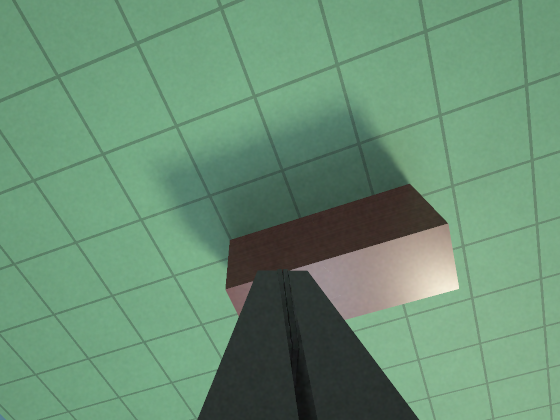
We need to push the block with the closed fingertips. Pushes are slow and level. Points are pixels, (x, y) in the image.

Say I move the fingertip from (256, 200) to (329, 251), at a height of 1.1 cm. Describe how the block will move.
It slides, and turns counterclockwise by about 10° (seen from above).
